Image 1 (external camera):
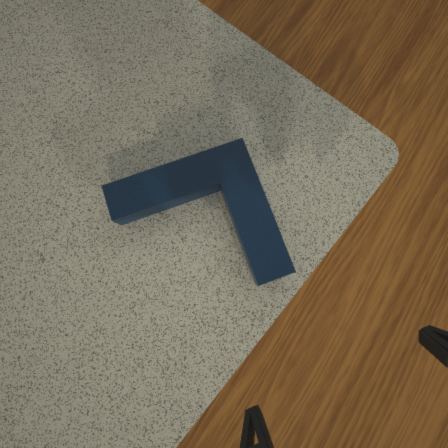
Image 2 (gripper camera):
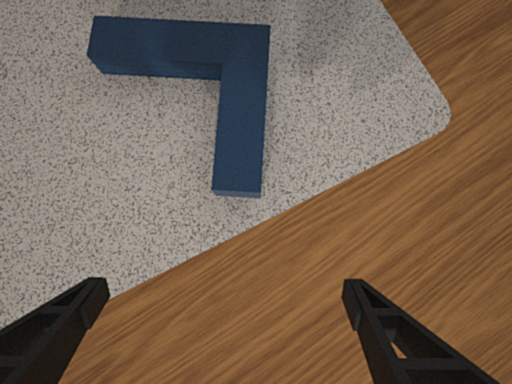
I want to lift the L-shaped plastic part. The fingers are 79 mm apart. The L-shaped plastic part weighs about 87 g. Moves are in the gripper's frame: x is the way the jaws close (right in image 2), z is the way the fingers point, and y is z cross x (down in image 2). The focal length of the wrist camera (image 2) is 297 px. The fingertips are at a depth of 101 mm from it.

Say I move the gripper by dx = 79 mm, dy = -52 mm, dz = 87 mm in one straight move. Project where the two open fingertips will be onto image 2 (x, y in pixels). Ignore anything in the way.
(312, 95) and (460, 96)

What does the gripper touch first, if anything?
Nothing

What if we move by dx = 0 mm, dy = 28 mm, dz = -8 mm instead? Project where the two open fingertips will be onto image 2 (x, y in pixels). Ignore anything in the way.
(114, 363) and (338, 364)

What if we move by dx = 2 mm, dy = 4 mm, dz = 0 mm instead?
(117, 296) and (346, 297)
